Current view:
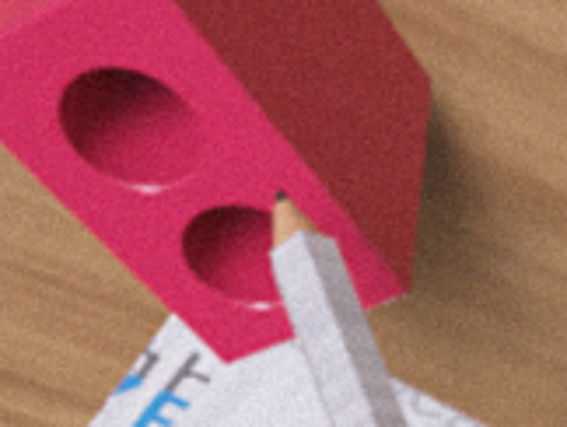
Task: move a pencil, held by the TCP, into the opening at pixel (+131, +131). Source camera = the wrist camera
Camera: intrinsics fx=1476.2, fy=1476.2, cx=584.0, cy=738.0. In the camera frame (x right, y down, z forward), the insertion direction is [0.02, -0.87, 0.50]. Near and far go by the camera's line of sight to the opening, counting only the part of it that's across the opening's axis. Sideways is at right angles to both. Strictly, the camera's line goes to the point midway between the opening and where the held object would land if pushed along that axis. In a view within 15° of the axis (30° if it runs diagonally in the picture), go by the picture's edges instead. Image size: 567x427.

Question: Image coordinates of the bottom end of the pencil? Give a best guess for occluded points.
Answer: (279,192)
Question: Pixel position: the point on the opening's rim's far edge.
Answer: (123,184)
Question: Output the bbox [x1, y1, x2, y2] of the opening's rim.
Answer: [58, 68, 203, 188]
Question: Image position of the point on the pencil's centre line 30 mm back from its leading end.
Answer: (356,394)
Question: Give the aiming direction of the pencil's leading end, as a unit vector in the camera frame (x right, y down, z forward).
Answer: [-0.34, -0.81, 0.48]
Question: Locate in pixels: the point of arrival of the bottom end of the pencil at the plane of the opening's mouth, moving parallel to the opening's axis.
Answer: (288,139)
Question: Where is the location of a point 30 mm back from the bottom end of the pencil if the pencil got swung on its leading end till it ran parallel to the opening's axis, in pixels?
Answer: (240,412)
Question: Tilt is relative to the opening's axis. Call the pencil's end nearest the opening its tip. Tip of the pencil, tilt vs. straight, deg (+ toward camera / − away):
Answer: -9°
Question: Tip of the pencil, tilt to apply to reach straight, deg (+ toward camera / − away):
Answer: 9°
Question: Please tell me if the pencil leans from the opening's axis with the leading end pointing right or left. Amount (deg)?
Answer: left, 19°
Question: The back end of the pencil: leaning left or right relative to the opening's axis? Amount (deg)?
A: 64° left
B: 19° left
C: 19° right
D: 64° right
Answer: C
